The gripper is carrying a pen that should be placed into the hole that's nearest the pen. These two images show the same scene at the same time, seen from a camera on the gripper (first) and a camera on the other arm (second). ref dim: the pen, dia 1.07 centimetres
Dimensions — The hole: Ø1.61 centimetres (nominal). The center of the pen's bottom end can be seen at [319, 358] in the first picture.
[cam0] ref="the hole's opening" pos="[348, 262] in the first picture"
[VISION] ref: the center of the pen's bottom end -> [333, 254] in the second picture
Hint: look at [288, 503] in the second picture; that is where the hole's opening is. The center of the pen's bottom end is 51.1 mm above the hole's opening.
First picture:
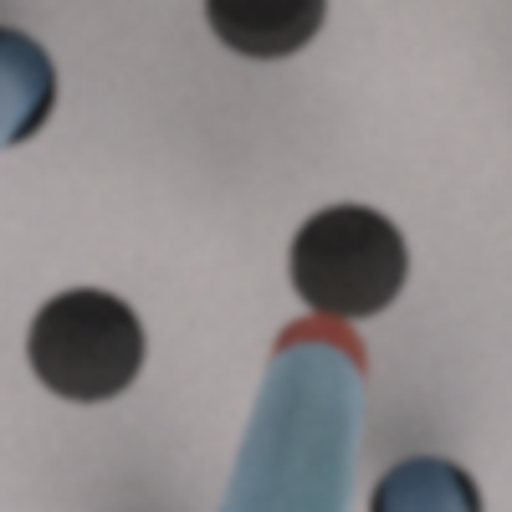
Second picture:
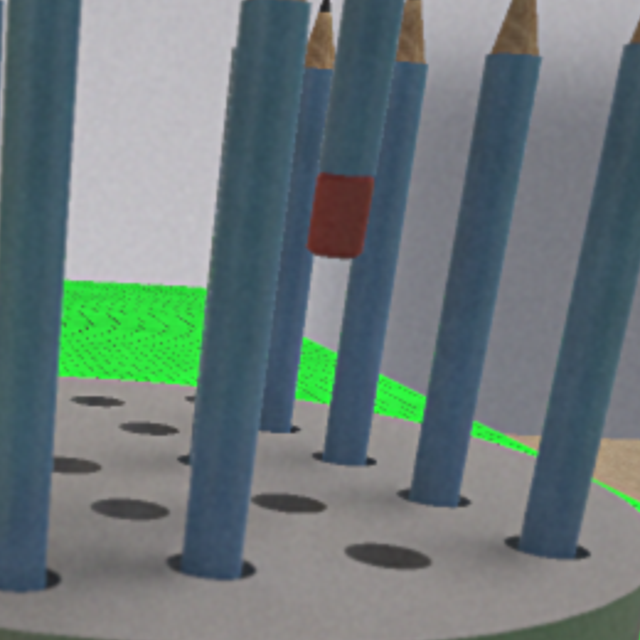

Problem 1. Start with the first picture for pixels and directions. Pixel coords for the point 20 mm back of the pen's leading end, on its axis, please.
[309, 405]
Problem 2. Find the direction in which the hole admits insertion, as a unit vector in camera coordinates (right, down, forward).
[-0.06, -0.38, 0.92]
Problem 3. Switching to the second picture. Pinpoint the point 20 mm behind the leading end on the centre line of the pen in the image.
[351, 143]
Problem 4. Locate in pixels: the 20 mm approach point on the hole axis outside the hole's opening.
[301, 409]
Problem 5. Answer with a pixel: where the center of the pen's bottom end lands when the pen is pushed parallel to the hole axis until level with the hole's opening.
[297, 511]
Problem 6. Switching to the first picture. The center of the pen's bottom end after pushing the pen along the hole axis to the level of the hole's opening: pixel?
[301, 266]
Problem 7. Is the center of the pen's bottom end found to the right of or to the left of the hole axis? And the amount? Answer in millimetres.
6.2 mm left
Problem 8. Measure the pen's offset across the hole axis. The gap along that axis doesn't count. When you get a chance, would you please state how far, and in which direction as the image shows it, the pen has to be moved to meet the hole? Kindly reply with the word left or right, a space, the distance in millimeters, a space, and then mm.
right 6.2 mm
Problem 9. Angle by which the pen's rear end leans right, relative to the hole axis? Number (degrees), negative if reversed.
-5.6
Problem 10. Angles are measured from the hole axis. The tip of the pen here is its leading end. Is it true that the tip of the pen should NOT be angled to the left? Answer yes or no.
no
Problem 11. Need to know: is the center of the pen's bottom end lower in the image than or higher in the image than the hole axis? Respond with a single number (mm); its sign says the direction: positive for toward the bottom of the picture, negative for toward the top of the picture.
0.4
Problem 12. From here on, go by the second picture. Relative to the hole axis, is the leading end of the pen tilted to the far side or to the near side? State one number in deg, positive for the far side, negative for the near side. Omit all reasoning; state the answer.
5.5
